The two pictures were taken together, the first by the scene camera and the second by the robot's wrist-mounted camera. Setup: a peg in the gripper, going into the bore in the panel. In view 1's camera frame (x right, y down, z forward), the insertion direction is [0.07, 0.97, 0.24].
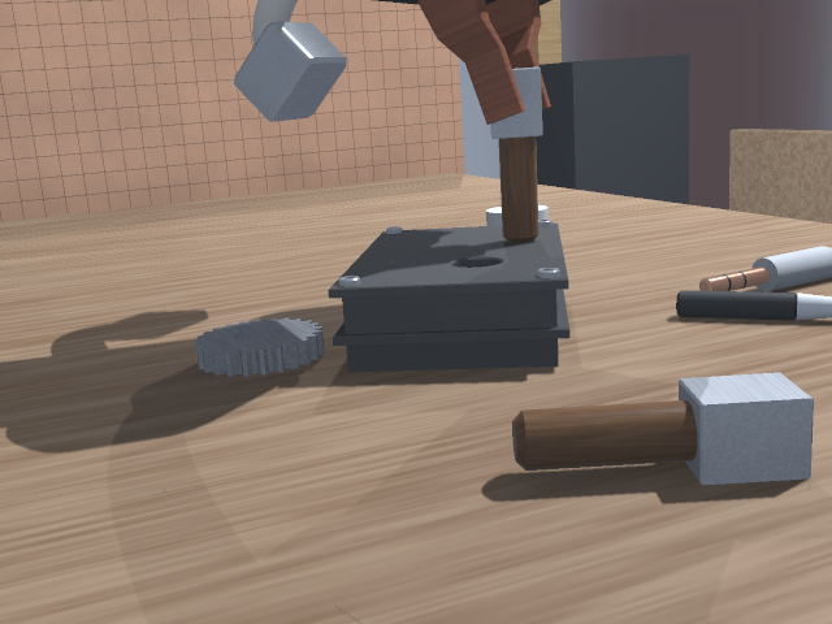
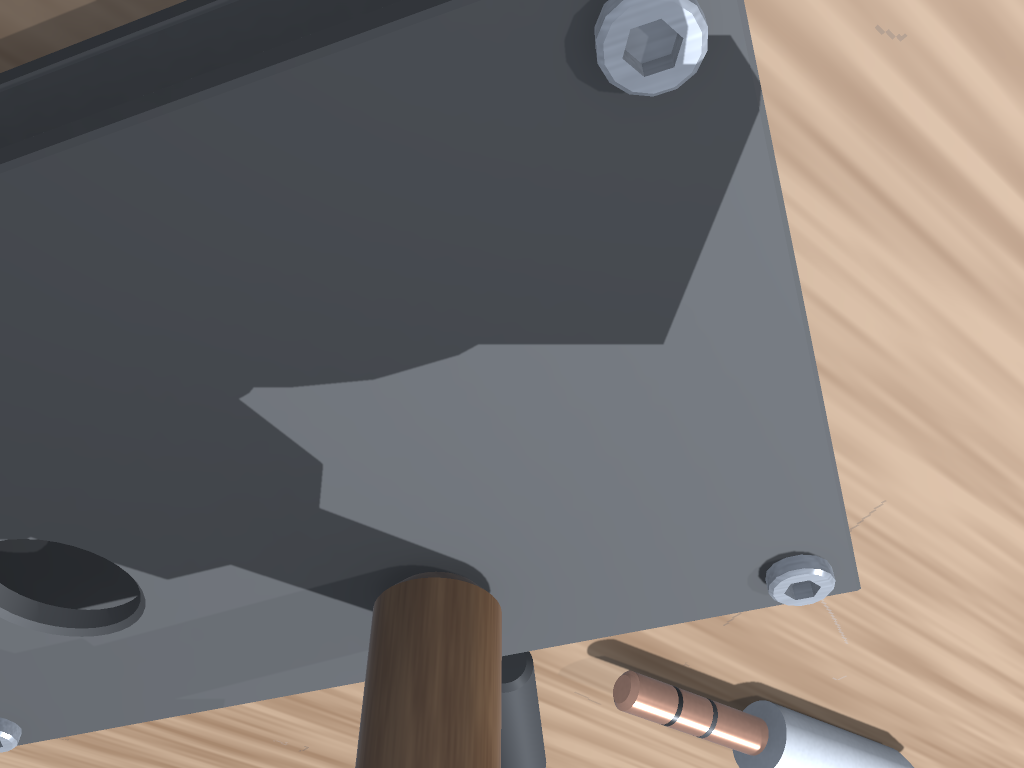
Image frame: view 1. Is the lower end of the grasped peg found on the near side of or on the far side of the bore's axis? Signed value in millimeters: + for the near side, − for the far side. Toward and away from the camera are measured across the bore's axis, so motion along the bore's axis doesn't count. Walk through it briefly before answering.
View 1: tip at (521, 240), bore at (476, 262)
View 2: tip at (438, 596), bore at (54, 591)
Let g be the gap along the axis, d the offset away from view 1's camera, and s the offset to the right in view 1
s ≈ 15.2 mm
In view 1 it looks 6.6 mm out along the axis: 0.98 g + 0.19 d = 6.6
In view 2 it looks 34.1 mm across the axis (right is positive): 0.63 d + 0.77 s = 34.1
Solving: g = -0.2 mm, d = 35.5 mm
Answer: -35.5

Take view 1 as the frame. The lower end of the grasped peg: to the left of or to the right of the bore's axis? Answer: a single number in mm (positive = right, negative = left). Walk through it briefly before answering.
Tip at (521, 240), bore at (476, 262)
Gap along the axis ≈ 0.1 mm
Pushed straight in, it lands at (521, 241)
Its miss has a component of 45.3 px right
Scale that way ≈ 2.98 px/mm
Offset = 45.3 / 2.98 = 15.2 mm
Answer: 15.2
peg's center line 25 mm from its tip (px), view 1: (518, 169)
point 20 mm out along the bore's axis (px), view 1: (473, 199)
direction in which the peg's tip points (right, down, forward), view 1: [0.07, 0.97, 0.24]
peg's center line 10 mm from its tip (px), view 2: (433, 689)
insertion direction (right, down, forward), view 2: [0.00, -0.71, 0.70]
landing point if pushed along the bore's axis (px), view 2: (438, 595)
